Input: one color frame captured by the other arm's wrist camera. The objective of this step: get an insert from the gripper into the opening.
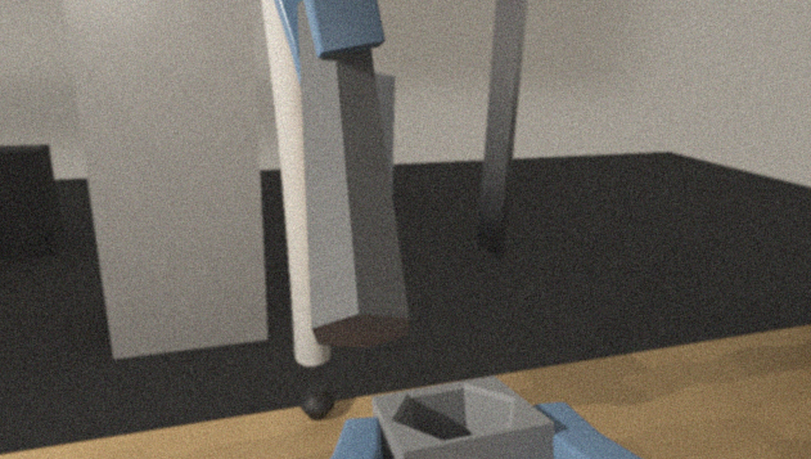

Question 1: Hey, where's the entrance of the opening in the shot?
(454, 408)
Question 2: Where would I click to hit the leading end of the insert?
(361, 332)
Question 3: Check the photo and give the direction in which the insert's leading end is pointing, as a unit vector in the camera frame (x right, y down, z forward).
[0.10, 0.85, -0.51]
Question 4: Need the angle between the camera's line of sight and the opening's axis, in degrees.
66°
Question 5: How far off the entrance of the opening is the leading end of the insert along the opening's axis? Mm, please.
16 mm
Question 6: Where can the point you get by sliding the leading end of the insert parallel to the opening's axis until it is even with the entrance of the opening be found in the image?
(366, 392)
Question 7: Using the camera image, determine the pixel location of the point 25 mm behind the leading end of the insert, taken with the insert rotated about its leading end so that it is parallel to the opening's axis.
(353, 238)
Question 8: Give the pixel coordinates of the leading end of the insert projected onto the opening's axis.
(449, 341)
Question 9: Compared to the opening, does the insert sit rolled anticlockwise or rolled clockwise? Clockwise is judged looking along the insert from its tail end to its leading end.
anticlockwise
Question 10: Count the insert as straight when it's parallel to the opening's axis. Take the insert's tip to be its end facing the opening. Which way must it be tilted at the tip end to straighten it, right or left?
left
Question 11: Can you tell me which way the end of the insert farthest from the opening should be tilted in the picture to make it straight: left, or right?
Right
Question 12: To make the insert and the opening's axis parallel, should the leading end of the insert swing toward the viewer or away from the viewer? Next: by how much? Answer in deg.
away, 34°
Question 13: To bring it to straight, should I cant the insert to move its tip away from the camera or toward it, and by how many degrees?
Tip away from the camera, 34°
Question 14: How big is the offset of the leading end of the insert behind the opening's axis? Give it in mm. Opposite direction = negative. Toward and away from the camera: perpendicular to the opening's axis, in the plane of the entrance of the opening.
13
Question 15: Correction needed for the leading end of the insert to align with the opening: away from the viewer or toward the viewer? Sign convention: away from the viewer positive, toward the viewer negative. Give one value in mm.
-13
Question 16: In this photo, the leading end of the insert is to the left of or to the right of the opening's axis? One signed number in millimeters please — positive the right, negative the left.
-22
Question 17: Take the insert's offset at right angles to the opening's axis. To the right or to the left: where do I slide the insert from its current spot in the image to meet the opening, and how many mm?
To the right, 22 mm
